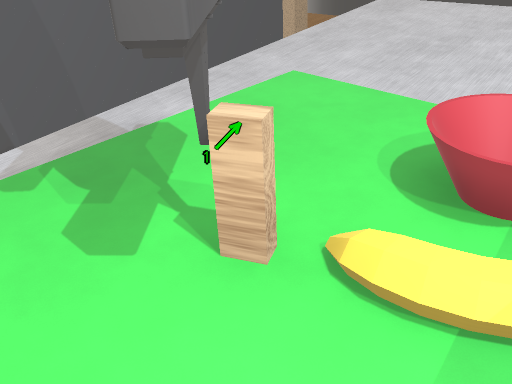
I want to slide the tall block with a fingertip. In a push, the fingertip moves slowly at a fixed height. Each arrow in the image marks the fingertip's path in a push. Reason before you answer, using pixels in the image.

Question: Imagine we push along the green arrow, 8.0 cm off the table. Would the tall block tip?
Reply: Center of mass: (244, 186)
Path: (216, 147) to (239, 123)
The push is 8.0 cm up, and the edge of the base is 0.9 cm past the center of mass.
Tipping takes table friction over about 0.1, and most tables have more.
Answer: Yes.
